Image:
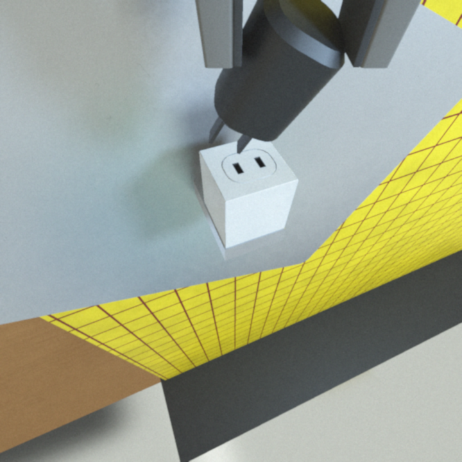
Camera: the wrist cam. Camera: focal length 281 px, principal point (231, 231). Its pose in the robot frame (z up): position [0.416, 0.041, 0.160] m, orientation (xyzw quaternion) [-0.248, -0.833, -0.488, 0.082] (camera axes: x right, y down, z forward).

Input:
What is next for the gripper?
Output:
Tilt the held mains plug's rear end 25.9° left and 9.0° farther from the camera, pivoting on its tip. Twist it 22.3° counterclockwise, as seen from its rear end. Move the held mains plug 11.9 mm right and 17.0 mm farther from the camera. Then guide it straight in.
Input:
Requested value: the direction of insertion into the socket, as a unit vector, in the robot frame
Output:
[0.37, 0.93, 0.00]
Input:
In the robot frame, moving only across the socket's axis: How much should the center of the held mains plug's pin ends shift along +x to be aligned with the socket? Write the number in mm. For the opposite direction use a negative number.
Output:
-16.6
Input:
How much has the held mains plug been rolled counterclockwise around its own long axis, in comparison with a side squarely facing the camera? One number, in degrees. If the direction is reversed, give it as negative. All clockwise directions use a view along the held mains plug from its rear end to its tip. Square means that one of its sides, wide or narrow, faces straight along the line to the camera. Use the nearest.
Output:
23.2
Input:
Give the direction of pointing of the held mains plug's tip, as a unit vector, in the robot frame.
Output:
[0.64, 0.70, -0.31]
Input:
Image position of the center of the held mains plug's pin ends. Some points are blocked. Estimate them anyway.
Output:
(224, 143)
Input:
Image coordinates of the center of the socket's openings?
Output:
(249, 165)
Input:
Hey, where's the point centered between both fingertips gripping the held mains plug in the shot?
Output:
(291, 49)
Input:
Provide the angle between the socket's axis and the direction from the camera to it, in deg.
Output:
47.1
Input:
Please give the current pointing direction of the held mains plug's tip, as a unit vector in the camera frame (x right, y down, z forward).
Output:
[-0.44, 0.36, 0.82]
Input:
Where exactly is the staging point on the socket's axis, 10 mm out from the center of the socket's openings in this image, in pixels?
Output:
(250, 150)
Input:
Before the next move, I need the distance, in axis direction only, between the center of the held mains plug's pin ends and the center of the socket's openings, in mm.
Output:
27.3
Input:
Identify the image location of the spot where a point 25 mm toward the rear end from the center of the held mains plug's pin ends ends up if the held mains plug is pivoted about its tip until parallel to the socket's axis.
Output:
(224, 84)
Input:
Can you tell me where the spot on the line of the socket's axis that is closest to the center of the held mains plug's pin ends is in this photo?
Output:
(253, 119)
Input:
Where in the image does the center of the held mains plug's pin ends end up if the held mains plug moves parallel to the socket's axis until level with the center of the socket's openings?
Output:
(224, 187)
